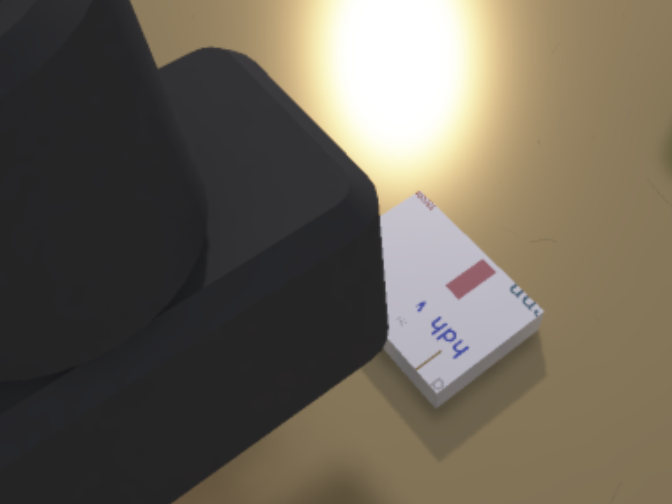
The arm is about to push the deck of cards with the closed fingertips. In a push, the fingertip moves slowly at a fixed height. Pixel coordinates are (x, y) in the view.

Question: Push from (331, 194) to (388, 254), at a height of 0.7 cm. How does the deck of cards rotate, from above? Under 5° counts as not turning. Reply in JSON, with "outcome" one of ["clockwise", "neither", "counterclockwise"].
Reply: {"outcome": "neither"}
